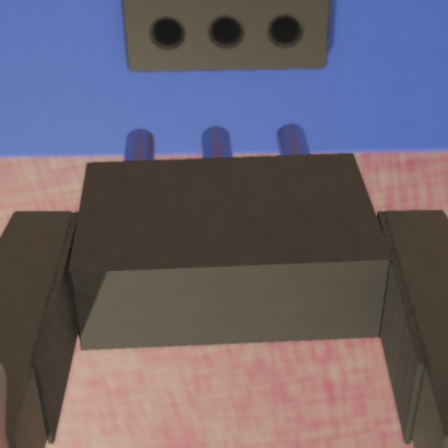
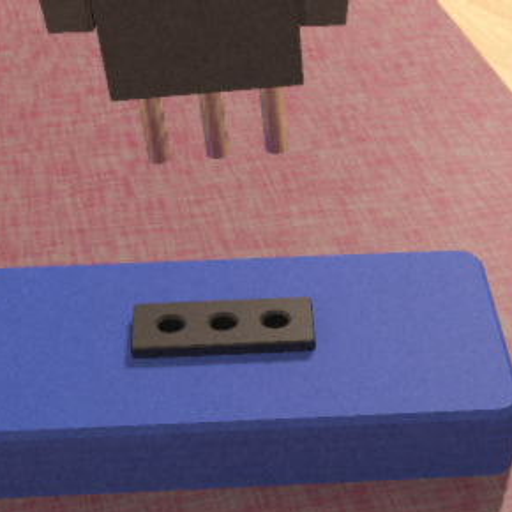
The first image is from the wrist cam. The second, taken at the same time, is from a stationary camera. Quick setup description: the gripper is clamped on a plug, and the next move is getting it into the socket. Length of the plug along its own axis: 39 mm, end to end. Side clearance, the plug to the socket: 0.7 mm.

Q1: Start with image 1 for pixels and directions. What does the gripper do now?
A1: Tilt the plug's rear end 3 degrees left, pivoting on its leading end. Move the plug 2 mm right and 1 mm towards the camera. Then push it straight in.
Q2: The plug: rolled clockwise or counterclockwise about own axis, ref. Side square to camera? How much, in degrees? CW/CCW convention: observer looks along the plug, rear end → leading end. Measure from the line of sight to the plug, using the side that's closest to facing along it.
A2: Clockwise, 4 degrees
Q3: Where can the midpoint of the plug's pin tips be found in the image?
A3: (215, 138)
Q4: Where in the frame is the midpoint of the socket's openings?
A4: (226, 32)
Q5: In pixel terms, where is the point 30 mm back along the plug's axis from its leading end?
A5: (227, 259)
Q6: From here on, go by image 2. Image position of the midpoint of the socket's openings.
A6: (222, 321)
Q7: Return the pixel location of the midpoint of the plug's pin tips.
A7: (218, 153)
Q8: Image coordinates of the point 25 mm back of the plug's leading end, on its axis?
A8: (201, 30)
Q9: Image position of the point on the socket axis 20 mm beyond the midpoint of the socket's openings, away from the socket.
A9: (216, 244)
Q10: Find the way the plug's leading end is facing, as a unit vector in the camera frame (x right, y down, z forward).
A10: [0.07, 0.70, 0.72]
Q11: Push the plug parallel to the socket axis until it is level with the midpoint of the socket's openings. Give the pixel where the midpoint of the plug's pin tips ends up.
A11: (230, 319)
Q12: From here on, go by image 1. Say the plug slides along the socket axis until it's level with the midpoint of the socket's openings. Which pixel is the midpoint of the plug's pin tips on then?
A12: (217, 35)
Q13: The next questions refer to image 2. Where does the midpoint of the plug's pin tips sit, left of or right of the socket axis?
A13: Right
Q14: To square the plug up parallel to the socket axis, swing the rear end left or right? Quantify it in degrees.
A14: Right, 3 degrees
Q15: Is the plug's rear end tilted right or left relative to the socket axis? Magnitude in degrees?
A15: Left, 3 degrees
